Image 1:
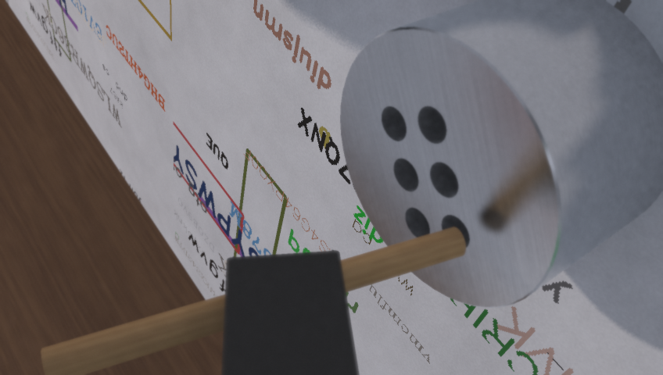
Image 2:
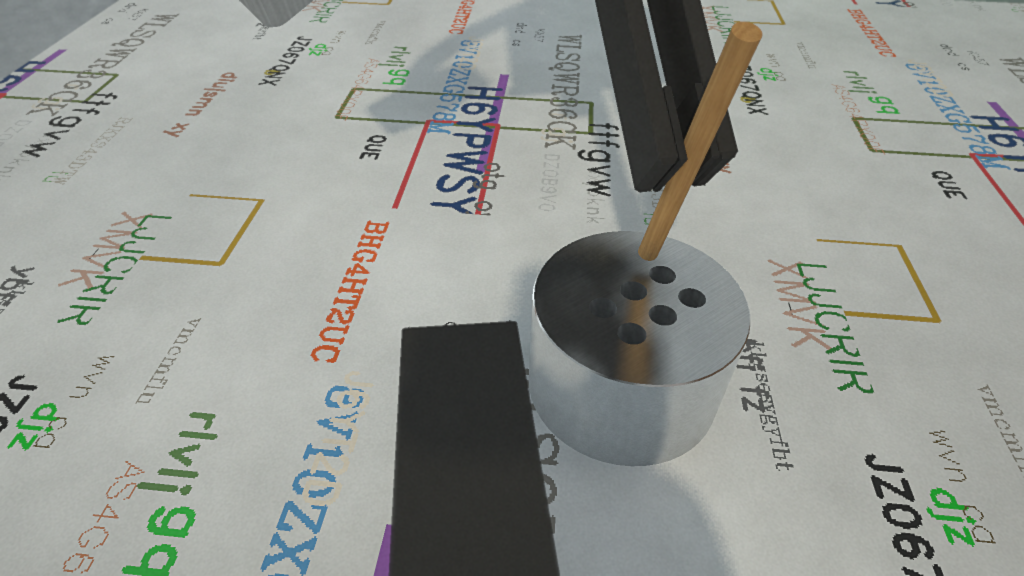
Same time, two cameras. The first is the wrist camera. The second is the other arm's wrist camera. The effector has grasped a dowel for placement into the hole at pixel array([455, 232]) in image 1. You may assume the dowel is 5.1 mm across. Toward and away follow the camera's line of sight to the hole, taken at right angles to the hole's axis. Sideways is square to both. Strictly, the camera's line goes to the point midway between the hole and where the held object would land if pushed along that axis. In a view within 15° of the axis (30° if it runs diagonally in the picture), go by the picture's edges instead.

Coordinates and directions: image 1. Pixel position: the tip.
(457, 241)

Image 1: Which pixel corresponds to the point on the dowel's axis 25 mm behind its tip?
(321, 282)

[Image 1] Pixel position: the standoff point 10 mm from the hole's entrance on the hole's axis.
(415, 255)

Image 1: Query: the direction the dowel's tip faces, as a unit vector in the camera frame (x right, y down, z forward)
[0.92, -0.24, 0.31]

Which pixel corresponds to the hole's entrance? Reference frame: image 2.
(662, 274)

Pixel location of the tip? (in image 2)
(648, 252)

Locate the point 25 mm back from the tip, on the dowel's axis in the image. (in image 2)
(676, 189)

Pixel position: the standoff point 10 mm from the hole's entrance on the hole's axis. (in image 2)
(669, 245)

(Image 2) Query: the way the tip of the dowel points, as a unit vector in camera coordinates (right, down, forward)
[-0.06, 0.50, 0.86]

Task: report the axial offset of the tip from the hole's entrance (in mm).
4.5 mm

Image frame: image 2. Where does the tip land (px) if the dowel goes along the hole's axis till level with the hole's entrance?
(645, 265)

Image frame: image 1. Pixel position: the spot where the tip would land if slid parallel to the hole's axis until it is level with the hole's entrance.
(475, 230)

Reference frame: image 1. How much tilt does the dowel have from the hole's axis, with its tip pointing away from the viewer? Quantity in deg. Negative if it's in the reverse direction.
-8.9

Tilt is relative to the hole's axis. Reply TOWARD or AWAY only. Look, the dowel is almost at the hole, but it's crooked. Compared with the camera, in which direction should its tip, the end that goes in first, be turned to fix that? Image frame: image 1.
AWAY

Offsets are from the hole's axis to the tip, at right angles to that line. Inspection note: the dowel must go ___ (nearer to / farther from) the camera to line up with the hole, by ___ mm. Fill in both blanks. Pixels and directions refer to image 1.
Farther from, 5.0 mm

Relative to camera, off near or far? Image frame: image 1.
Near

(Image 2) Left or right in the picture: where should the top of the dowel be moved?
Left
